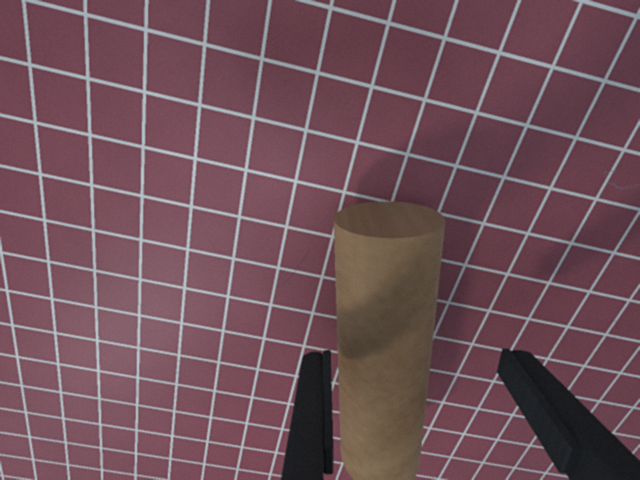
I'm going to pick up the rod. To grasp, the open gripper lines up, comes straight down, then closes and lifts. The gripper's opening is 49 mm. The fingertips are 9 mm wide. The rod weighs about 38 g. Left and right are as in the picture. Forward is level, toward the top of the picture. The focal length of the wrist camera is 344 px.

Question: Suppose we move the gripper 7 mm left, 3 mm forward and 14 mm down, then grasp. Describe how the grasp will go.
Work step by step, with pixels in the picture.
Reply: Open fingertips: (308, 321) and (458, 320)
Their height above the table: 10 mm
Way in: clear.
The fingers overlap it by 20 mm from their tips.
Width at the pads: 29 mm
Once gripped, the pads press on it head-on.
Weight: about 38 g
Center of mass: (383, 353), 9 mm horizontally from the middle of where it's gripped
The pads can hold that.
Answer: It's held firmly, and lifts cleanly.

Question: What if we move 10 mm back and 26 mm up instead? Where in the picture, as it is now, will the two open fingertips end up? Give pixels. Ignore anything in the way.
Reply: (332, 472) and (541, 472)

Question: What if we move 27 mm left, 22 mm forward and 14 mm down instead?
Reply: (242, 271) and (403, 269)

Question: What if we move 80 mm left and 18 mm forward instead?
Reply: (41, 307) and (217, 306)
